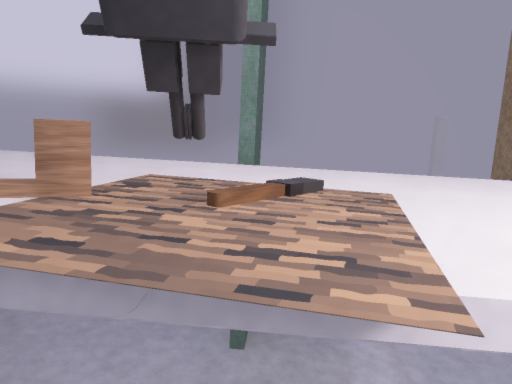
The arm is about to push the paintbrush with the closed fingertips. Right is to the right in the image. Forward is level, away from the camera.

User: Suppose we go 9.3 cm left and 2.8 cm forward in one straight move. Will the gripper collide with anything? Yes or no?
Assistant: No
